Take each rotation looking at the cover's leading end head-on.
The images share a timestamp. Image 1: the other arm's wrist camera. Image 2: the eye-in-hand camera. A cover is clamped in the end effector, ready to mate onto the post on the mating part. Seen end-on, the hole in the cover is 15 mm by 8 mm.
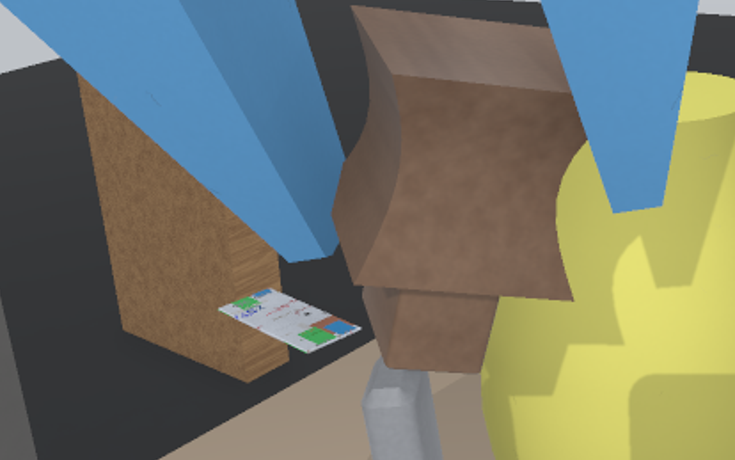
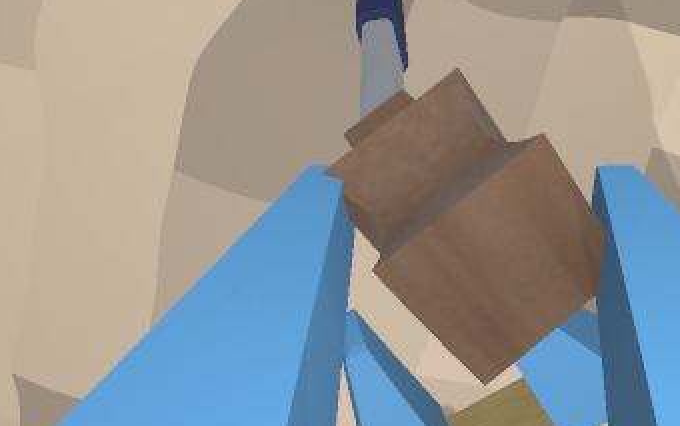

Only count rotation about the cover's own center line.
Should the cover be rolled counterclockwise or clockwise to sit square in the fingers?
counterclockwise
